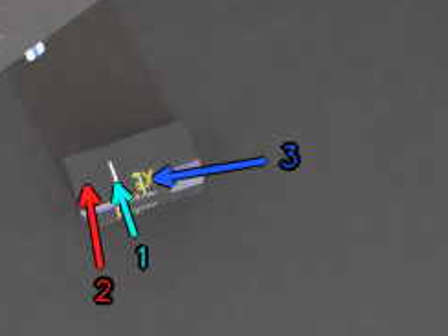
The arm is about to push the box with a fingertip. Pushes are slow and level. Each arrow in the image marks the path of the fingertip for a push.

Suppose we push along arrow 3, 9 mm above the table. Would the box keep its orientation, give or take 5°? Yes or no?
Yes
